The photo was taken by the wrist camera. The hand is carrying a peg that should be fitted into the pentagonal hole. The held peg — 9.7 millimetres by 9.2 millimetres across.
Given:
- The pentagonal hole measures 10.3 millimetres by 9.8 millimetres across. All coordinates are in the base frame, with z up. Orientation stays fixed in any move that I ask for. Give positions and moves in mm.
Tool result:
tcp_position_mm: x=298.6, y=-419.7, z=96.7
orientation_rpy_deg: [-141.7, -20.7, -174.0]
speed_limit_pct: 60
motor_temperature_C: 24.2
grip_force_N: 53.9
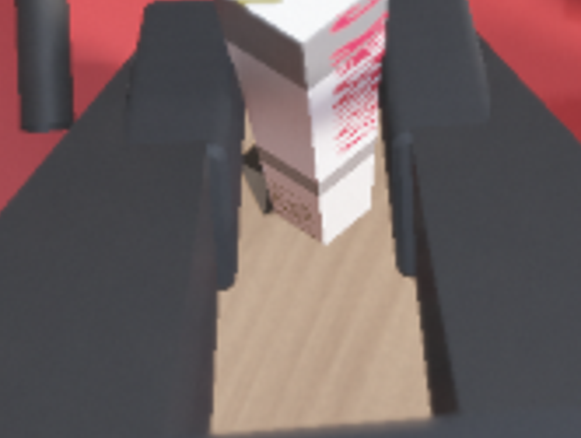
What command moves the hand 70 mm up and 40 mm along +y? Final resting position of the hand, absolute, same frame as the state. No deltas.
x=298.6, y=-379.7, z=166.7

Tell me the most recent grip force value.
53.9 N
